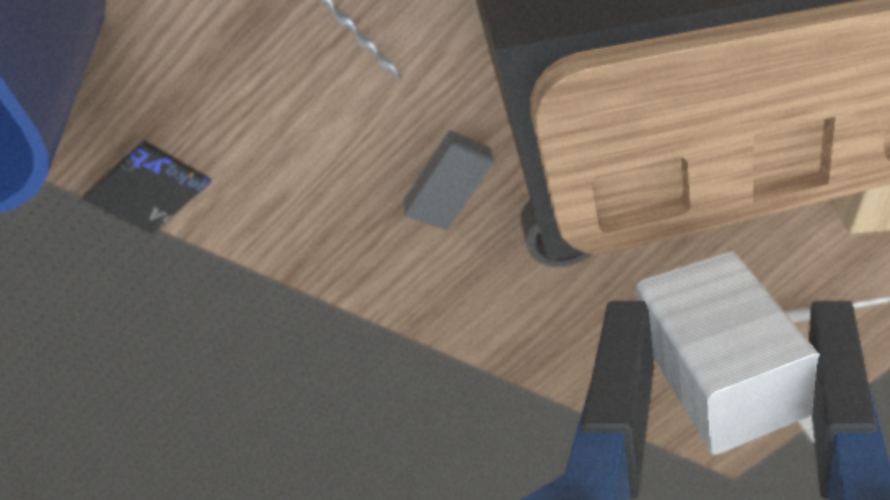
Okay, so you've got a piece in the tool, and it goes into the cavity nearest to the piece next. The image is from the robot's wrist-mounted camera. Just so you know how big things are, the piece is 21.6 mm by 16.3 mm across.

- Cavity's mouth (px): (642, 195)
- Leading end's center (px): (688, 296)
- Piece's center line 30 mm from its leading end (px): (759, 396)
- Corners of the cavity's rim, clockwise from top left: (590, 177), (687, 155), (690, 212), (600, 234)
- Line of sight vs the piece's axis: 46 deg
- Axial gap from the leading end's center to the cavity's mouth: 37.8 mm
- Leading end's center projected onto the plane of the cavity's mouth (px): (639, 183)
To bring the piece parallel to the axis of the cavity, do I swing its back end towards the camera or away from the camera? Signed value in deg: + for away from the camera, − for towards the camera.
4
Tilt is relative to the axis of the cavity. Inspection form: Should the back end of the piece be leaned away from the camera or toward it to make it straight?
The back end should be leaned 4° away from the camera.
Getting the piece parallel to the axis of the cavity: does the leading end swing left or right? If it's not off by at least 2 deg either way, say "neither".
Right
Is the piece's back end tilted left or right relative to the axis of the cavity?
Right
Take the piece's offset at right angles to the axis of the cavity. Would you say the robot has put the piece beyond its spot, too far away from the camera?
No
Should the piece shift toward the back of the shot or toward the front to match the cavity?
Toward the back
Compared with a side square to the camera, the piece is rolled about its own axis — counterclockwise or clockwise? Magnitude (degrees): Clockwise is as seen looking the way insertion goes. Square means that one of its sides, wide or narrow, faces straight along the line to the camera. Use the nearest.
Clockwise, 23 deg
